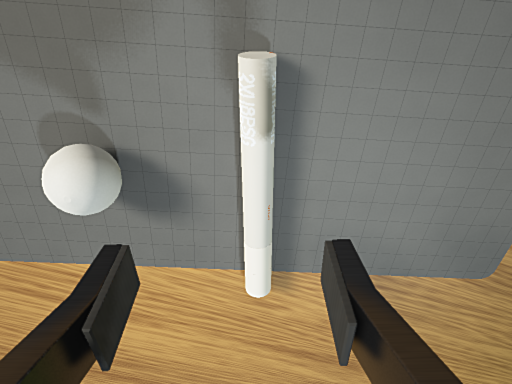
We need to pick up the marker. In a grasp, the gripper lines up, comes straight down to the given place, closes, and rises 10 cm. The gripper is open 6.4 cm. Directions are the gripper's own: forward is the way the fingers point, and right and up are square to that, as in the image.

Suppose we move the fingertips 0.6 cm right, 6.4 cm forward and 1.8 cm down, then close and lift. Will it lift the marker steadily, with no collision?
Yes

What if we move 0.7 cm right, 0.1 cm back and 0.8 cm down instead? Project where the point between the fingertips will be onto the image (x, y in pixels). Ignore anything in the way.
(250, 279)

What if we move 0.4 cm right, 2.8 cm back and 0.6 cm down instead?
(240, 350)

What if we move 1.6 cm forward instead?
(231, 232)

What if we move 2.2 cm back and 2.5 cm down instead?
(230, 365)

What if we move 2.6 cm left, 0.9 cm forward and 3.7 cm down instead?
(173, 313)

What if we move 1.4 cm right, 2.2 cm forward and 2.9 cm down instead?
(266, 273)

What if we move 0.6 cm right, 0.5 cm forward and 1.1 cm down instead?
(247, 273)
